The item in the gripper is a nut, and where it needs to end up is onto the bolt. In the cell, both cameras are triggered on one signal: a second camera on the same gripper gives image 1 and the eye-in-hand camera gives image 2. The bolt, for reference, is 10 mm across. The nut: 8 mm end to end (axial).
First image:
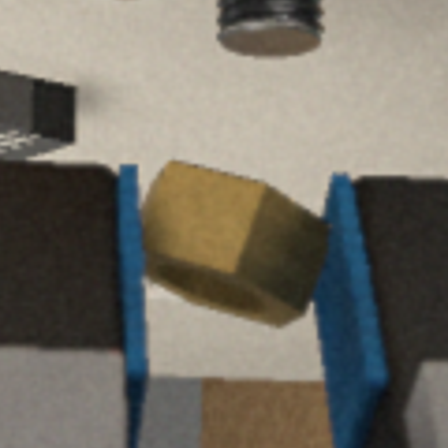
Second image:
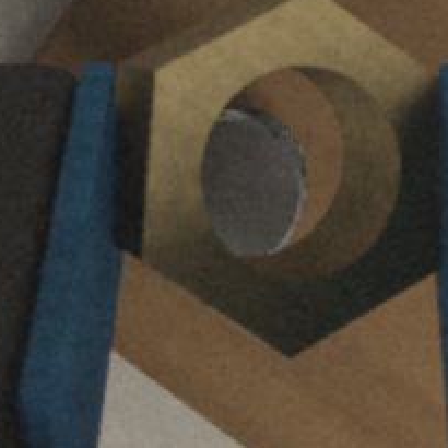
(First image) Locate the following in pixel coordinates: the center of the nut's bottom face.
(242, 202)
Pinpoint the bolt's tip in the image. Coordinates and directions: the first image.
(270, 43)
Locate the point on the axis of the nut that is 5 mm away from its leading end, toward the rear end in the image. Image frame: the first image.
(223, 253)
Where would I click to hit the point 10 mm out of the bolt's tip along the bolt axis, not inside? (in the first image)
(270, 150)
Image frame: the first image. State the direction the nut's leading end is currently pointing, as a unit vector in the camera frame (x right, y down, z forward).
[0.36, -0.91, 0.18]
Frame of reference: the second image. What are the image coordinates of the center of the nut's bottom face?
(251, 157)
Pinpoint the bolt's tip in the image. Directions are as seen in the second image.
(226, 193)
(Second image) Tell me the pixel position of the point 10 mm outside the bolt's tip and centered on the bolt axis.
(217, 208)
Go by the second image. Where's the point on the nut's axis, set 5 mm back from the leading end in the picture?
(280, 165)
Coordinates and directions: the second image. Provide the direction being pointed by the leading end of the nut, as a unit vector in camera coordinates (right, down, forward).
[-0.33, 0.10, 0.94]
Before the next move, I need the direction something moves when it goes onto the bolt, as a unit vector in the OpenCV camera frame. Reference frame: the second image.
[0.00, 0.13, 0.99]
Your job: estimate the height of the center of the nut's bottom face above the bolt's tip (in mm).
14.2 mm
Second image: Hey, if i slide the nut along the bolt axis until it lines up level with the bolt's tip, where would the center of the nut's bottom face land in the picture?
(259, 142)
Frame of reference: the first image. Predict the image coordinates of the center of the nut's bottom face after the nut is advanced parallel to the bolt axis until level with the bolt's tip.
(242, 52)
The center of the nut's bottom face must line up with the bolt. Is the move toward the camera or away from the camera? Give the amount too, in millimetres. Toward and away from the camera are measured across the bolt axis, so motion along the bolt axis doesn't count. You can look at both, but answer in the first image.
toward, 2.7 mm
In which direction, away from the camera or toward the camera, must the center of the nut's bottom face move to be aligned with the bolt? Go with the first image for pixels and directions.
toward
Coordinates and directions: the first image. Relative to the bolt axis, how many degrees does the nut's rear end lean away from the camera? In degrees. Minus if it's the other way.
-5
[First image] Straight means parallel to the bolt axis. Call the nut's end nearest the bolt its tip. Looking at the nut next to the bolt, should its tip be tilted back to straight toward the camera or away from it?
Its tip should be tilted back toward the camera.
